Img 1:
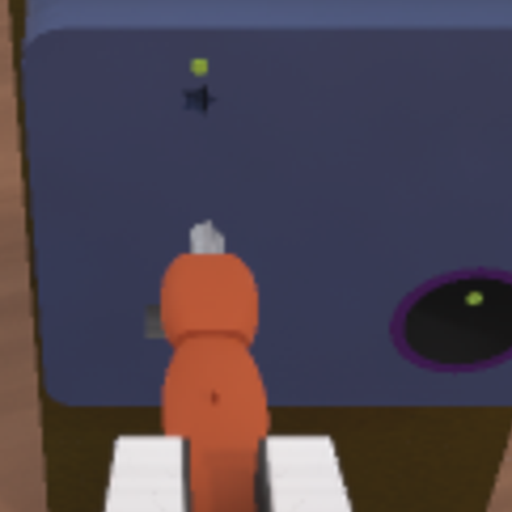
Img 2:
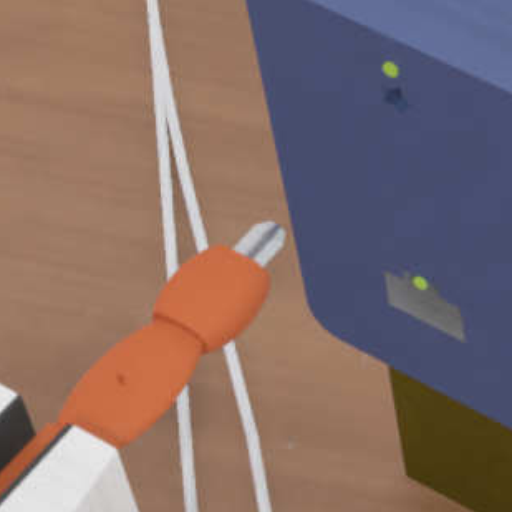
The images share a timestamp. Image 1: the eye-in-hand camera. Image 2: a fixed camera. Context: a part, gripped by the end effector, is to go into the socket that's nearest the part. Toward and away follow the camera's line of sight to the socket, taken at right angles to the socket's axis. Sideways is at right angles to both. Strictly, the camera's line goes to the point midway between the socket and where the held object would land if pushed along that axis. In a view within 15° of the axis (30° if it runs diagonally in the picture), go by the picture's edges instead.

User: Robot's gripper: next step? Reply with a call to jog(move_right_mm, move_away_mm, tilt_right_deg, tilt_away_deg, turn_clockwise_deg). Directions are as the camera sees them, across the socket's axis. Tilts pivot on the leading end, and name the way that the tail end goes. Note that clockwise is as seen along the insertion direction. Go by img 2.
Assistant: jog(0.0, 0.0, 0, 0, 0)
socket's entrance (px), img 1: [198, 100]
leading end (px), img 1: [205, 227]
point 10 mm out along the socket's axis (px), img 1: [201, 152]
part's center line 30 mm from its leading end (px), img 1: [216, 439]
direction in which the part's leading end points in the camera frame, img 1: [0.00, -0.71, 0.70]
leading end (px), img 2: [277, 227]
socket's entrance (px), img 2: [396, 99]
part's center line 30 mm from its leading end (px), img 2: [106, 412]
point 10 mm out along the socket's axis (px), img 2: [346, 153]
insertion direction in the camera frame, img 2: [0.53, -0.68, 0.51]
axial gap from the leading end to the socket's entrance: 23.1 mm
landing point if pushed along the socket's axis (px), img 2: [396, 99]
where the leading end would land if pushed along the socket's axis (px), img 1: [198, 100]
